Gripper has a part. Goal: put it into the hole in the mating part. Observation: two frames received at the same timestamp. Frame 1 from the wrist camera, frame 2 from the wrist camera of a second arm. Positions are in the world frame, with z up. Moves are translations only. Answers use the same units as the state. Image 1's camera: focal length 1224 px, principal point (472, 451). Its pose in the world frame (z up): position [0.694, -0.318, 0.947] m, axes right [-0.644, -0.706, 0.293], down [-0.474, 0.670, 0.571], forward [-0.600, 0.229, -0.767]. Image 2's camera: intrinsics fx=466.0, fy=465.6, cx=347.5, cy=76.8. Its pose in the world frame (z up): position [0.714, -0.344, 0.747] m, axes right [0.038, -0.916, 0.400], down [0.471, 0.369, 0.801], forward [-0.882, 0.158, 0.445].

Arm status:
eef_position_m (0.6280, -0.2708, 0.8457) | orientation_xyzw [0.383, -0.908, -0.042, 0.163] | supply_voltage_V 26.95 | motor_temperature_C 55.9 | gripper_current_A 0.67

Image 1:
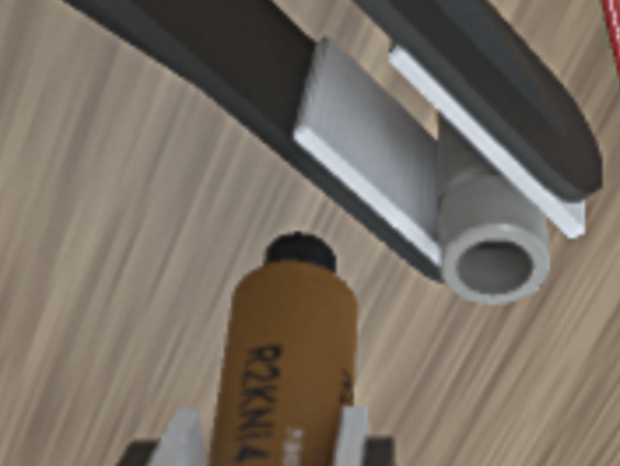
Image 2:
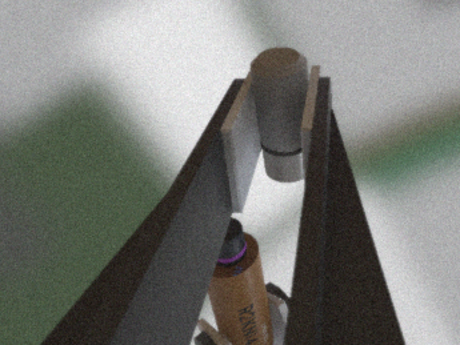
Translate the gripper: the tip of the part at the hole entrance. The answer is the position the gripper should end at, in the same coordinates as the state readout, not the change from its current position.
(0.6092, -0.2857, 0.8482)
